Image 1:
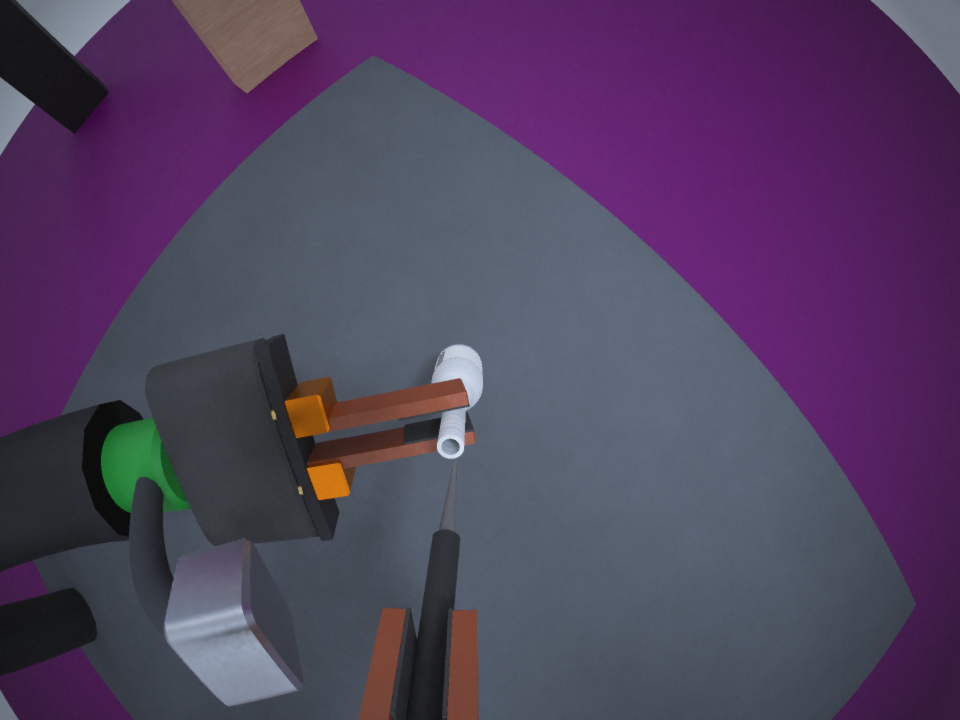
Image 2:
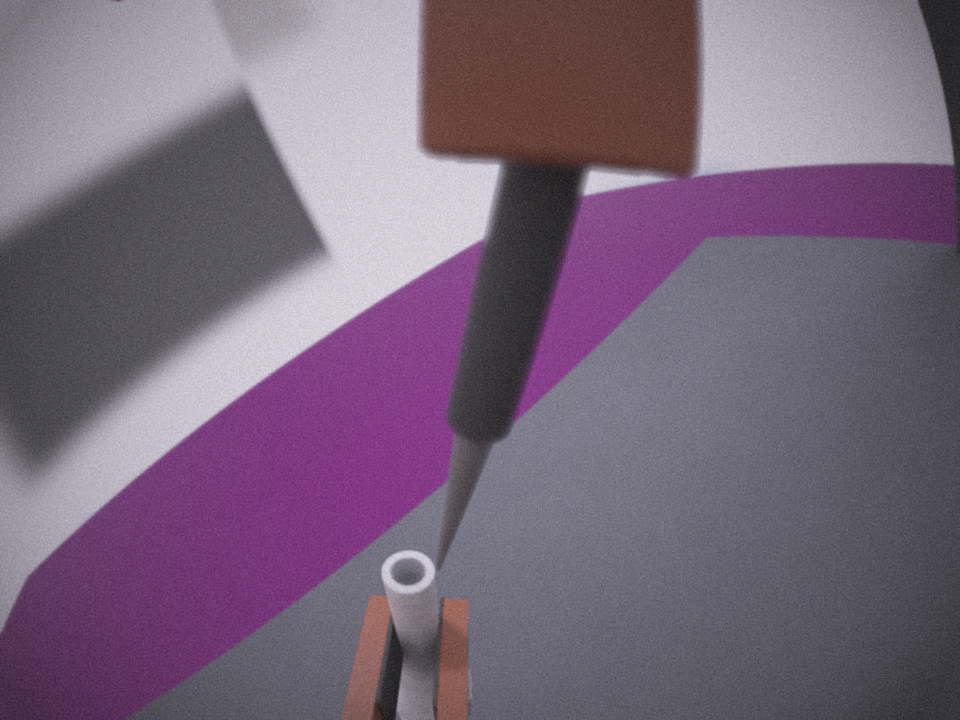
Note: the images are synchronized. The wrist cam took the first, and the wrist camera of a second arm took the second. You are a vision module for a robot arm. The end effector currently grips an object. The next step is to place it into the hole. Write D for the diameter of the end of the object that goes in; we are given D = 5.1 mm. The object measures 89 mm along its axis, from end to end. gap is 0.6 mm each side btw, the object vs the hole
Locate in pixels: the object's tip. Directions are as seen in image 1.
(455, 459)
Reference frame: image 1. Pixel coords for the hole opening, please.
(450, 446)
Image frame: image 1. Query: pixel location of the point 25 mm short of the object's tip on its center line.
(449, 514)
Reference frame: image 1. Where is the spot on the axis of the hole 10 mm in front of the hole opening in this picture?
(448, 461)
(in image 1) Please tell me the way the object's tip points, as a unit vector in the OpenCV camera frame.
[0.05, -0.46, 0.89]
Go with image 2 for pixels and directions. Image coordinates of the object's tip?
(437, 568)
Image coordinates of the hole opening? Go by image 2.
(408, 571)
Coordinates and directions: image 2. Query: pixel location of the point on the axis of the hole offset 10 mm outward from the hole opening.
(402, 536)
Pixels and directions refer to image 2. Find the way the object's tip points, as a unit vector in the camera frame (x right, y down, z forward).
[-0.20, 0.84, 0.51]
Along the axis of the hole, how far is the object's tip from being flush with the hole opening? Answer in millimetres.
0 mm
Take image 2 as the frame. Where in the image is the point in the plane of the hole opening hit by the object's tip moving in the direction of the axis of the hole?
(437, 568)
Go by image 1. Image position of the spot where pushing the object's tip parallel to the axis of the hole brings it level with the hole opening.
(455, 459)
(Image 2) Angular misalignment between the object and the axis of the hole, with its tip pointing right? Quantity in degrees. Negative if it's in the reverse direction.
-9
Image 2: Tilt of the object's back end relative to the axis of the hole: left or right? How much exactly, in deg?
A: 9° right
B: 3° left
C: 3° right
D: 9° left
A
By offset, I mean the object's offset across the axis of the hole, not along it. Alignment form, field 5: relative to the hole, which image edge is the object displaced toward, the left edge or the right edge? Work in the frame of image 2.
Right edge
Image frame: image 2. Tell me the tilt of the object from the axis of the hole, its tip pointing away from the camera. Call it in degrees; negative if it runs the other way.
6
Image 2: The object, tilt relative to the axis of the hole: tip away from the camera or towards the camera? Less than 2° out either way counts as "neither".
away
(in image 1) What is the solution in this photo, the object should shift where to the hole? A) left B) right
A
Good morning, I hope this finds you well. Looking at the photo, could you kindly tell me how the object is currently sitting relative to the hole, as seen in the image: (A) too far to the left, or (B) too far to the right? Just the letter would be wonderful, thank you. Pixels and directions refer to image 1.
B
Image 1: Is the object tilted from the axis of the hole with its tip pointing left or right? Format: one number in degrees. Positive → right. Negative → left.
1
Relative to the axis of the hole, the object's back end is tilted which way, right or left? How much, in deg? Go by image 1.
1° left
